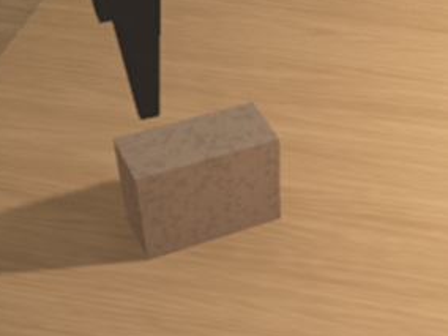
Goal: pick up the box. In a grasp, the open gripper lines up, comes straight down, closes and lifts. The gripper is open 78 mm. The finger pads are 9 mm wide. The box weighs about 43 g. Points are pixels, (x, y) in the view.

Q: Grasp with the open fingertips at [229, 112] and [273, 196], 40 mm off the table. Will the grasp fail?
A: No.
